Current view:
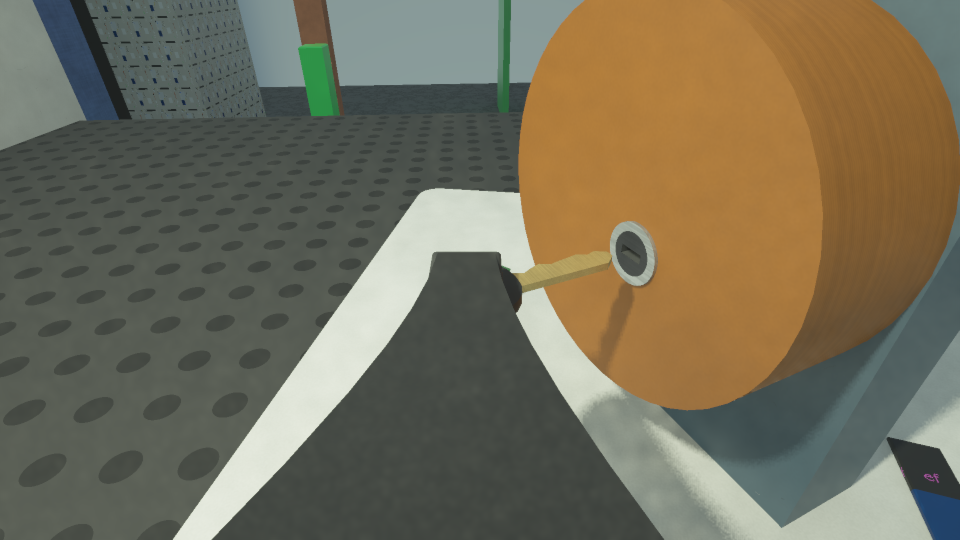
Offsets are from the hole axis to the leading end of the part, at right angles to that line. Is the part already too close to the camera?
Yes
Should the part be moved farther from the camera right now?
Yes
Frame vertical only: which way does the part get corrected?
Toward the bottom
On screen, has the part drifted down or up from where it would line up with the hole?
Up
